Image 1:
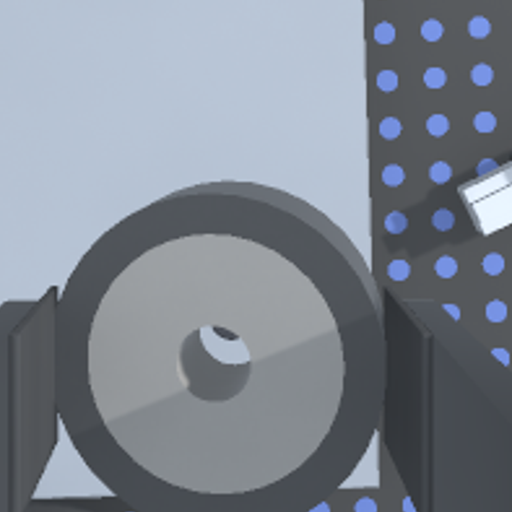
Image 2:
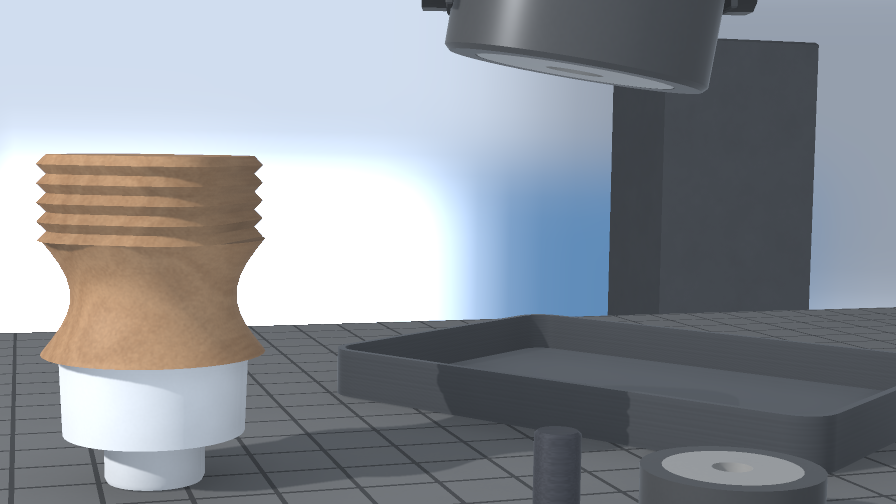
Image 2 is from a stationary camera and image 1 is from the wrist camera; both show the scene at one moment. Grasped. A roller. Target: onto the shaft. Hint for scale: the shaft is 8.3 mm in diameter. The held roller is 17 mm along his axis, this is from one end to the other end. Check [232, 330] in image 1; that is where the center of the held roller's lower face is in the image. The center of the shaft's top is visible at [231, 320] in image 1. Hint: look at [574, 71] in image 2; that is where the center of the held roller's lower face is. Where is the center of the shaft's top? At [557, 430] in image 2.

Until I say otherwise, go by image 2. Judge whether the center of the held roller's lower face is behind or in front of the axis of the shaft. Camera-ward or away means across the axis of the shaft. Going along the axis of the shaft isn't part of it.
In front
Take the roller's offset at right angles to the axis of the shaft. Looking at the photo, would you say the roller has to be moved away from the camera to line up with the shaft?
Yes
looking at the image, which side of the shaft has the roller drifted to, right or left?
right
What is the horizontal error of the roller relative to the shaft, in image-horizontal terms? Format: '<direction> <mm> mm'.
right 1.4 mm
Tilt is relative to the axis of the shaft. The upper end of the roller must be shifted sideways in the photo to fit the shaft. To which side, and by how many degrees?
Left, 9.0°
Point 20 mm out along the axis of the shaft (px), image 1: [232, 347]
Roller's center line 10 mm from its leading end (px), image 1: [221, 349]
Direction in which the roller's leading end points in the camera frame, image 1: [0.16, 0.00, 0.99]
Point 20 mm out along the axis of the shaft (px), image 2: [560, 316]
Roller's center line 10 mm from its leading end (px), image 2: [585, 9]
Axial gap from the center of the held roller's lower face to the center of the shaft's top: 61.1 mm
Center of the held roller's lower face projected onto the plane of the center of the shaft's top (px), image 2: [565, 448]
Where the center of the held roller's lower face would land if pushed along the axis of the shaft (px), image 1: [229, 253]
